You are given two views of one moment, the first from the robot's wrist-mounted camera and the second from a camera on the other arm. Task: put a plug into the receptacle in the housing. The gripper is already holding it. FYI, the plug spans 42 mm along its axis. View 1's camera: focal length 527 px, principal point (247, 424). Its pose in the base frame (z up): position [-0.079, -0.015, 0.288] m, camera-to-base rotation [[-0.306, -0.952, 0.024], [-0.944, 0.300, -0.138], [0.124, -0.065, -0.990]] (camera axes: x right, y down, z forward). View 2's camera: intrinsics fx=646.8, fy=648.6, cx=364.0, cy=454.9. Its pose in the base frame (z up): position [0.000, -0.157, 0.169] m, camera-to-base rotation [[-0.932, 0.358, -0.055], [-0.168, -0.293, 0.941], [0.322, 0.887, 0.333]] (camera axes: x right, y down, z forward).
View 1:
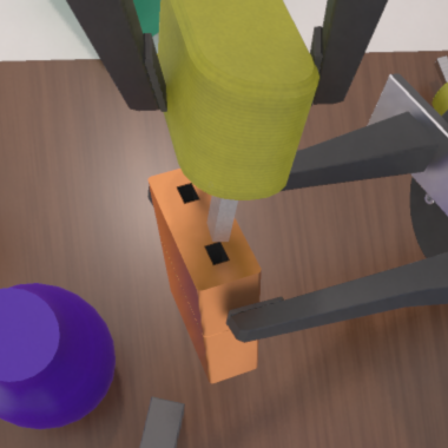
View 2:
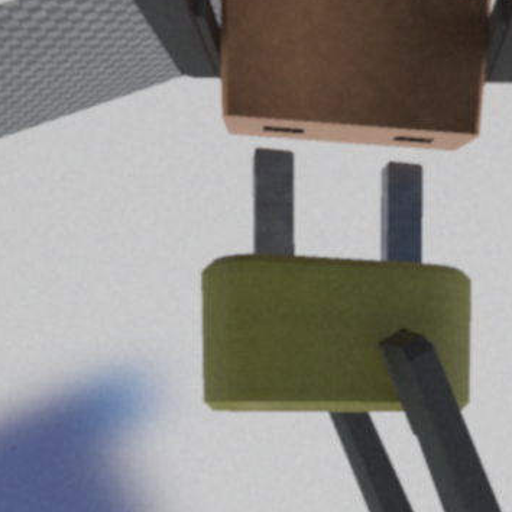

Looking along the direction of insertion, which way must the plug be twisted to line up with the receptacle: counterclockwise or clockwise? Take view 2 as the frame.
counterclockwise
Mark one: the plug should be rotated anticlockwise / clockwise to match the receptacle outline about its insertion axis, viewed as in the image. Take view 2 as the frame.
anticlockwise
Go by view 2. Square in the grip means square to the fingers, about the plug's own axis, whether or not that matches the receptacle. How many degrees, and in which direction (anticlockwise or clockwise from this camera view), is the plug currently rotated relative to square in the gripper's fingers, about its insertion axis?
14°, anticlockwise
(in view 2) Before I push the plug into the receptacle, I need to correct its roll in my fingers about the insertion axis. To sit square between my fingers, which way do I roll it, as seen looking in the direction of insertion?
Clockwise
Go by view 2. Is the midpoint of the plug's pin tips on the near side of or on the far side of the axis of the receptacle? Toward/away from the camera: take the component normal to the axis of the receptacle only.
near side
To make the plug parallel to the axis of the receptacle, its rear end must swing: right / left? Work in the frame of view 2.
left
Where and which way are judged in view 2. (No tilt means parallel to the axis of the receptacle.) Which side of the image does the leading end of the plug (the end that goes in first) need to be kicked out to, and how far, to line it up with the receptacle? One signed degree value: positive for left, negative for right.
-2°
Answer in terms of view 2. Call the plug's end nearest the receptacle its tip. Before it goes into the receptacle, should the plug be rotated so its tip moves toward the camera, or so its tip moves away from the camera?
It should be rotated so its tip moves toward the camera.
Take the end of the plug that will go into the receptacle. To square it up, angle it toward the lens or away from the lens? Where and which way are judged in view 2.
Toward the lens
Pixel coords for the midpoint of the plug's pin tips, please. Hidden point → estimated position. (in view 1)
(207, 201)
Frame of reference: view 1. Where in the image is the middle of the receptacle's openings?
(201, 222)
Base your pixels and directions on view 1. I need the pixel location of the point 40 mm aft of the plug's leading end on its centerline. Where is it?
(238, 23)
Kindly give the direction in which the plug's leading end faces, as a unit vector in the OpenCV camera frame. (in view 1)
[-0.21, 0.46, 0.86]
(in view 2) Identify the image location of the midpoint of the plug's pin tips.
(339, 159)
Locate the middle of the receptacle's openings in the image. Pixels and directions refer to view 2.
(349, 134)
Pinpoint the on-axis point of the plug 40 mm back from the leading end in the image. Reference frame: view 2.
(339, 400)
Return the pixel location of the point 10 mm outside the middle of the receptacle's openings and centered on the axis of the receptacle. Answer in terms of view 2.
(347, 198)
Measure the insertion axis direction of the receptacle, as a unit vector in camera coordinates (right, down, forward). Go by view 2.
[0.05, -0.96, -0.29]
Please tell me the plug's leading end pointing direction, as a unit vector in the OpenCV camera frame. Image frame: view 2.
[0.00, -1.00, -0.08]
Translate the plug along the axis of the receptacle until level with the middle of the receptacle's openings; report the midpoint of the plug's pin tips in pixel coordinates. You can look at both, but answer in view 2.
(340, 131)
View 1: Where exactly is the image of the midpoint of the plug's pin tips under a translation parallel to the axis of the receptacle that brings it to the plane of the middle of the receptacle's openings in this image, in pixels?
(208, 214)
